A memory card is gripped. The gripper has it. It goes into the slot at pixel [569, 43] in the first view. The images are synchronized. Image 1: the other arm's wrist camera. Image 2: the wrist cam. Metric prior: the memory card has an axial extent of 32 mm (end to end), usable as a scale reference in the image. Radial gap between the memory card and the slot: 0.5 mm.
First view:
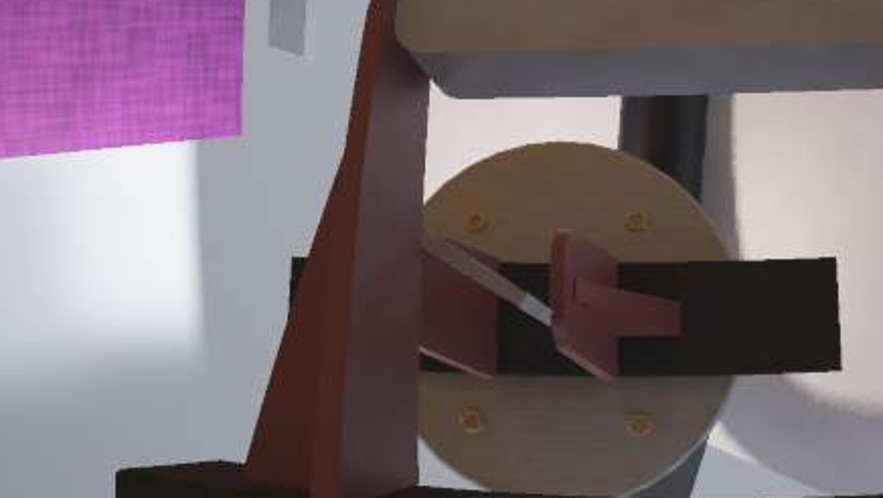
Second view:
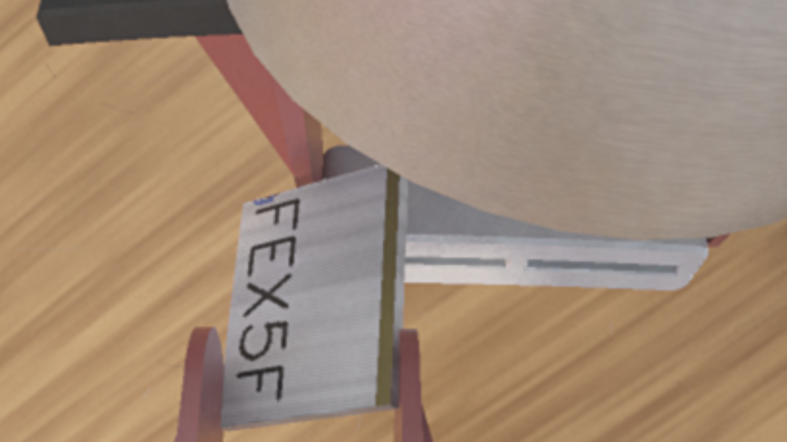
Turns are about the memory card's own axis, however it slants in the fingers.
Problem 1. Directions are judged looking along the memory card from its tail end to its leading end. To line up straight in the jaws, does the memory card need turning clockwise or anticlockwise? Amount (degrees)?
clockwise, 30°
